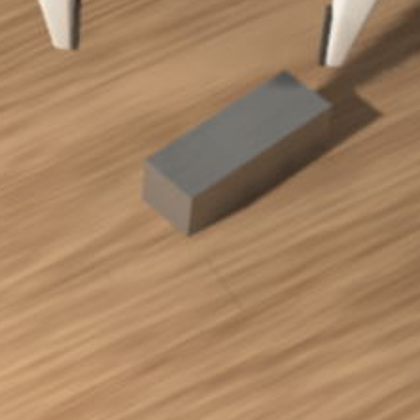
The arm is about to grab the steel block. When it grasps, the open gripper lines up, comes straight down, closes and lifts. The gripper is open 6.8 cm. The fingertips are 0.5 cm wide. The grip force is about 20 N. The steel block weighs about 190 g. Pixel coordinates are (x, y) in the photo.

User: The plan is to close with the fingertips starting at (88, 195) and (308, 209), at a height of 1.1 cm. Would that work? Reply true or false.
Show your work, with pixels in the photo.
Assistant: Way in: clear.
The fingers overlap it by 0.7 cm from their tips.
They meet a corner or a slope.
That's too steep for friction to hold.
Answer: false
